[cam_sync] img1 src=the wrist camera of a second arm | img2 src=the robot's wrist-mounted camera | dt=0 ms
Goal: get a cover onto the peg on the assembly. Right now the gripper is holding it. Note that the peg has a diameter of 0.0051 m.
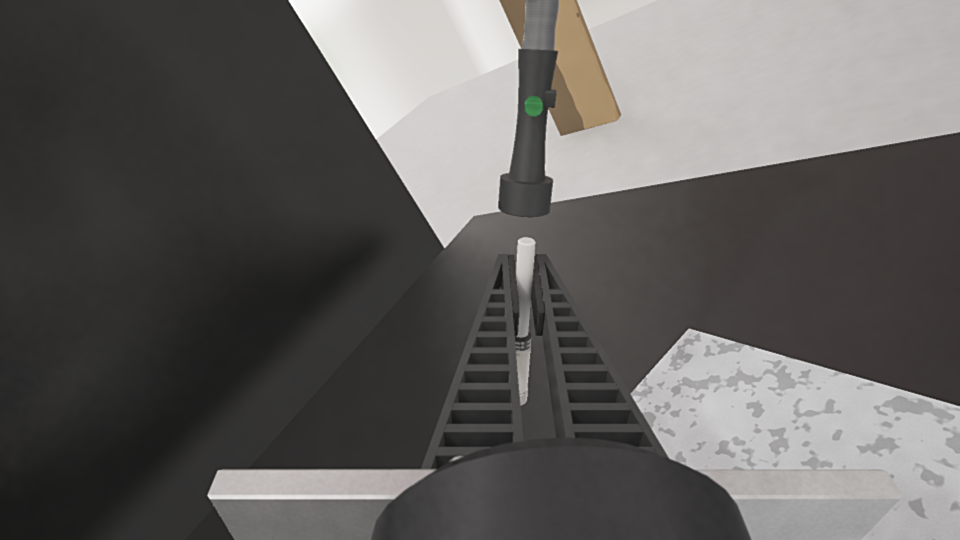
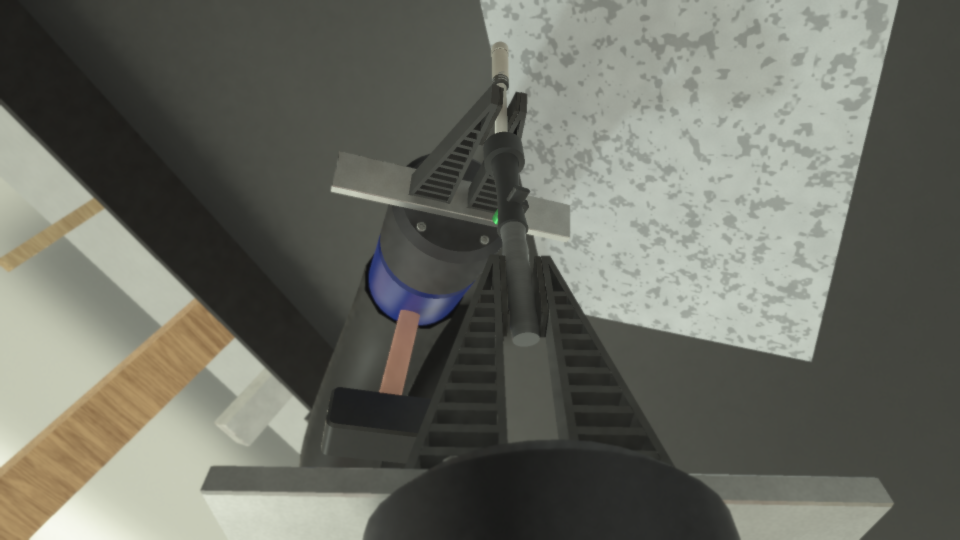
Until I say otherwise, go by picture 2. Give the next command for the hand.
Tilt the cover's rear end 3.7° left and 4.5° away from the camera, pivoting on its leading end. Shift the cover 4.1 mm away from the camera. Then slide it straight on.
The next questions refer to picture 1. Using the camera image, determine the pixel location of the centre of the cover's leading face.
[523, 209]
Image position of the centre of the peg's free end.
[526, 240]
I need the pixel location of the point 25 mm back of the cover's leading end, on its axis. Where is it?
[531, 121]
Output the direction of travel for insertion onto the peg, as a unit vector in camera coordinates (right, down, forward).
[-0.02, 0.88, 0.48]
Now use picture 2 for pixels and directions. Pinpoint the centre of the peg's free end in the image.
[501, 140]
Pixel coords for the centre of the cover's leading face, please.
[502, 147]
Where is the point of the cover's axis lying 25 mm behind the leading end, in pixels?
[508, 192]
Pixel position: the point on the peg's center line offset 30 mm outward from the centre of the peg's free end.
[502, 198]
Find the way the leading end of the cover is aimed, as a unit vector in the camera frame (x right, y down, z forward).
[-0.05, -0.79, 0.61]
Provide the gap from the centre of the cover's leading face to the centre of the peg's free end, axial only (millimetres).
8.0
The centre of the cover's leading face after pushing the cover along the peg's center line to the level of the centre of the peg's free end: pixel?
[502, 133]
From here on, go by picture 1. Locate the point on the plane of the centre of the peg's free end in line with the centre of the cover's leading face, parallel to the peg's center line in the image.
[522, 234]
